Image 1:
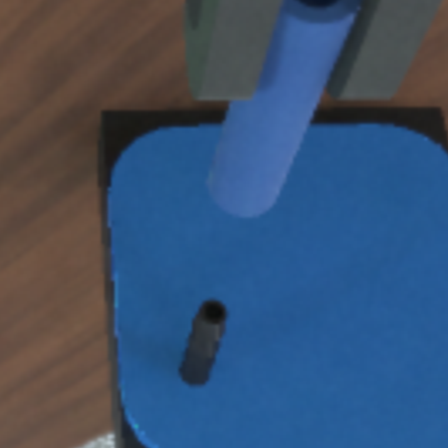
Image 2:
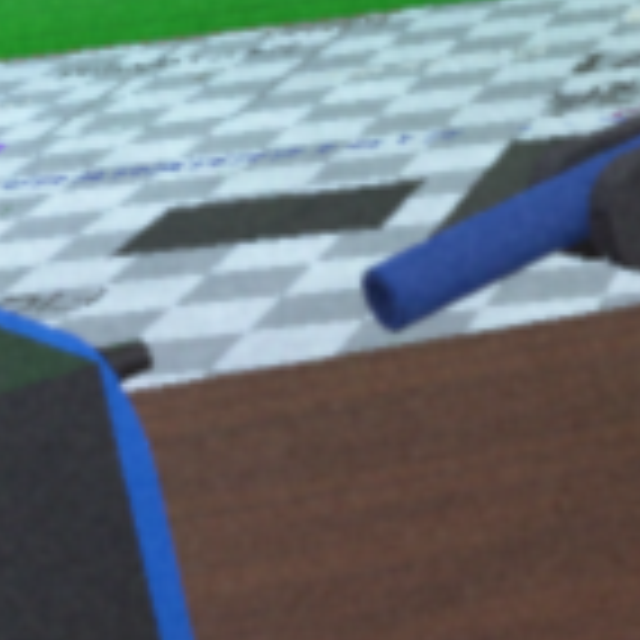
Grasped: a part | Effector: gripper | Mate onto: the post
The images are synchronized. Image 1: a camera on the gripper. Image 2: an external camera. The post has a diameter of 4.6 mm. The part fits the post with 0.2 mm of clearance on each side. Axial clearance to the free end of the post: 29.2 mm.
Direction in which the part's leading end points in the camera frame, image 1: [0.00, 0.47, 0.88]
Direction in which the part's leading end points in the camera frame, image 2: [-0.77, 0.42, -0.49]
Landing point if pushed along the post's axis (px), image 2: (150, 378)
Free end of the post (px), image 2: (145, 354)
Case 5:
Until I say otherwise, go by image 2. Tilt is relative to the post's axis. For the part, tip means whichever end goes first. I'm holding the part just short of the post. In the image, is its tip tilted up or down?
Down
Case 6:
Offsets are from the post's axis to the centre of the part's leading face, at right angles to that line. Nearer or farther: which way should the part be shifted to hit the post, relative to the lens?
Nearer
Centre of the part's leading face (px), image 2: (380, 301)
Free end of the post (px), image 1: (213, 311)
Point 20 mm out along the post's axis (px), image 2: (306, 302)
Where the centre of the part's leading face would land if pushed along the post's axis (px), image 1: (211, 293)
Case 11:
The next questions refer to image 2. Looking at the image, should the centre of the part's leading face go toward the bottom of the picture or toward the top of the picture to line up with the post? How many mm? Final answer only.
Up, 2.5 mm
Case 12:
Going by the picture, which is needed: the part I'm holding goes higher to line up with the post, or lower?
higher
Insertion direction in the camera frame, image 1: [-0.01, 0.57, 0.82]
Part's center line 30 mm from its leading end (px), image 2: (586, 200)
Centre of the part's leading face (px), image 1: (242, 185)
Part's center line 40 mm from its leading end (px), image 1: (305, 12)
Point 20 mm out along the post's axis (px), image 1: (234, 242)
